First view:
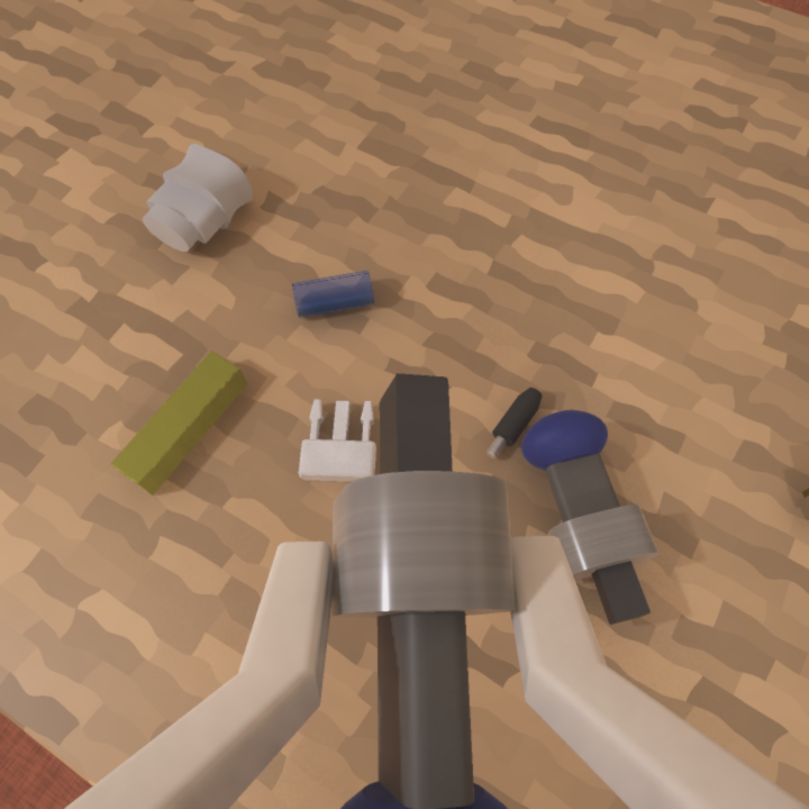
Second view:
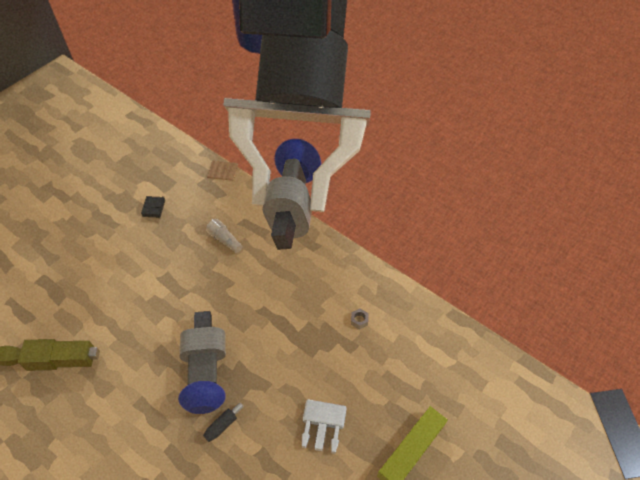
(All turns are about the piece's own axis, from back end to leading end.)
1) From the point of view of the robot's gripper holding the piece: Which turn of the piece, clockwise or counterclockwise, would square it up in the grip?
counterclockwise
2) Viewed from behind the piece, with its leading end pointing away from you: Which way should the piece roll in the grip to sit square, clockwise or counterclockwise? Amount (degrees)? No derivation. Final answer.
15 degrees counterclockwise
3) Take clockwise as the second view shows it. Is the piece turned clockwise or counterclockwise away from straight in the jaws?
counterclockwise
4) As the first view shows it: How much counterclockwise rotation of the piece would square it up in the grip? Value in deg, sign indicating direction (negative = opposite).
+15
